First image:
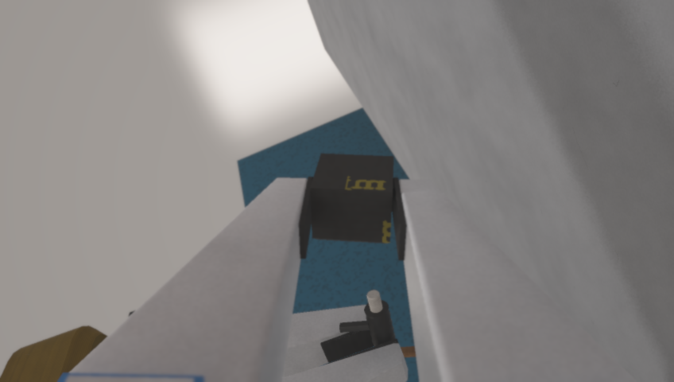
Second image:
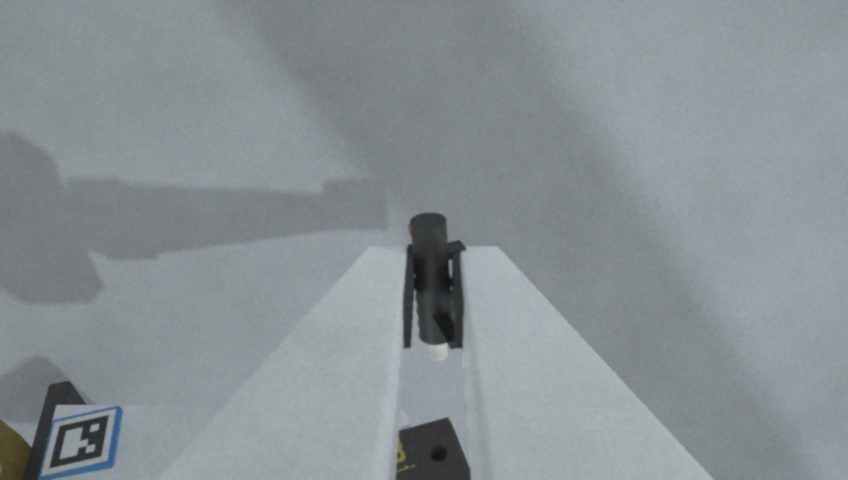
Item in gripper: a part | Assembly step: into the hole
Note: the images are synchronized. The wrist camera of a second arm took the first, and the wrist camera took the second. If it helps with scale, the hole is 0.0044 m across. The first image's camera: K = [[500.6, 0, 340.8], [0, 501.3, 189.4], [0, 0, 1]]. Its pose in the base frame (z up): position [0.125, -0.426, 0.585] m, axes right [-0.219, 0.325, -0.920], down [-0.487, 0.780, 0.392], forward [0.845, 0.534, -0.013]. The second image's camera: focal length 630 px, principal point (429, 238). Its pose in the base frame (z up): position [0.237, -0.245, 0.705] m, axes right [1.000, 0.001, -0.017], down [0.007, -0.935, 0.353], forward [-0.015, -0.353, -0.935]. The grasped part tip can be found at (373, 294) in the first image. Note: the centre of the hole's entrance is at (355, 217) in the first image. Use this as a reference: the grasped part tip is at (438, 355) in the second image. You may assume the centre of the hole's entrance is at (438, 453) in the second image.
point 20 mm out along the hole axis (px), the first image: (355, 274)
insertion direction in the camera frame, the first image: [-0.01, -0.87, -0.50]
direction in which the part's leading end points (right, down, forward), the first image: [-0.21, -0.86, -0.47]
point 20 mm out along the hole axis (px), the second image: (438, 402)
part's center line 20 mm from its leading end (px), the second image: (432, 276)
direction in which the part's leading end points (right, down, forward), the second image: [0.07, 0.88, 0.48]
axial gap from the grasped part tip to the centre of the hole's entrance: 29 mm
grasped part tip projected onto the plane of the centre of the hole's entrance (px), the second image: (437, 432)
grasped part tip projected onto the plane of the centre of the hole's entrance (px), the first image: (375, 214)

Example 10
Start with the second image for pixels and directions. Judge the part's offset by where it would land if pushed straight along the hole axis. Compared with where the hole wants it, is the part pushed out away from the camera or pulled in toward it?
Pushed out

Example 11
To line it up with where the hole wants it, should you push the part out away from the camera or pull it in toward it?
Pull in

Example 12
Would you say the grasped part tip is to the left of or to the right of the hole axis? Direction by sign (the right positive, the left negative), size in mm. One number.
0

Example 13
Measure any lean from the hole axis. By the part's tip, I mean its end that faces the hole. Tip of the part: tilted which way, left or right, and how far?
4° to the right

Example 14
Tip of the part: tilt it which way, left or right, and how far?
4° to the left

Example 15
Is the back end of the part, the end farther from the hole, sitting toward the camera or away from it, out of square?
Away from it

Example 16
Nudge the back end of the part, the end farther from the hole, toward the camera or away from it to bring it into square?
Toward the camera

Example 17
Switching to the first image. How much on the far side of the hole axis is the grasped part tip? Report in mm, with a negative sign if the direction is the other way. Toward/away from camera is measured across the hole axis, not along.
1
